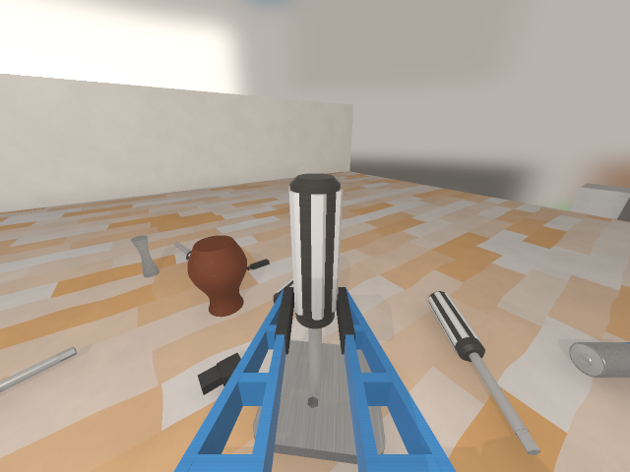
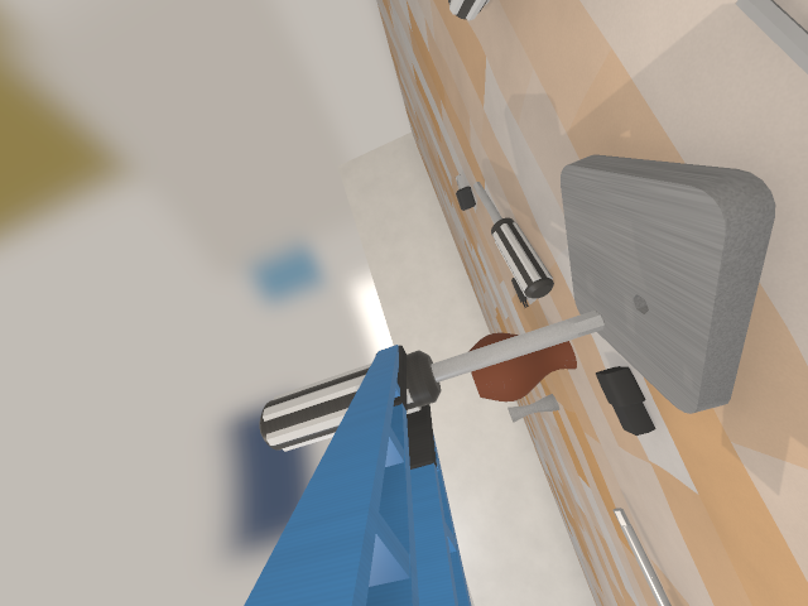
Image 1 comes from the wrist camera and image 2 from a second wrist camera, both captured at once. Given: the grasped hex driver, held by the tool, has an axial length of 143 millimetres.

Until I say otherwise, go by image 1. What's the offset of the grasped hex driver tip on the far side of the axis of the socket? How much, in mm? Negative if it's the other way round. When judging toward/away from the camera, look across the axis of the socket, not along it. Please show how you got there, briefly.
Image 1: tip at (315, 392), socket at (313, 402)
Image 2: tip at (599, 319), socket at (640, 304)
Let g be the gap along the axis, d the offset away from image 1's camera, and s the offset to the right in image 1
s ≈ 1.5 mm
In image 1 it looks 5.5 mm out along the axis: 0.5 g + 0.87 d - 0.01 s = 5.5
In image 2 it looks 13.2 mm out along the axis: 0.89 g + 0.37 d - 0.27 s = 13.2
Solving: g = 16.6 mm, d = -3.2 mm
=> -3.2

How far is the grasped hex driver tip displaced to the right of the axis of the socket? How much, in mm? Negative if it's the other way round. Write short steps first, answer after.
Tip at (315, 392), socket at (313, 402)
Gap along the axis ≈ 16.6 mm
Pushed straight in, it lands at (315, 406)
Its miss has a component of 2.1 px to the right
Scale that way ≈ 1.4 px/mm
Offset = 2.1 / 1.4 = 1.5 mm
=> 1.5

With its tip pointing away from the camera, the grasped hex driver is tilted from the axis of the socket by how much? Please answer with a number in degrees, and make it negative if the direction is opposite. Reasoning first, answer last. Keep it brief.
Tip at (315, 392)
50 mm back along its center line: (315, 338)
If it were straight, that would be at (315, 338)
The difference has a component of 0.0 px further from the camera
At about 1.39 px/mm, that's 0.0 / 1.39 = 0.0 mm
Its tail end leans asin(0.0 / 50) = 0° that way
=> 0

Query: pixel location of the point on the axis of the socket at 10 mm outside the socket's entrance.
(312, 393)

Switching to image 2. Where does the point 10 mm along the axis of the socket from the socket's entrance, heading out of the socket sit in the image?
(613, 313)

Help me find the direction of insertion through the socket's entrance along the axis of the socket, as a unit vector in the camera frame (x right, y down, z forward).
[0.93, -0.34, -0.15]

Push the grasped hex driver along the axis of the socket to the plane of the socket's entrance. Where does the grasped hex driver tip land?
(646, 304)
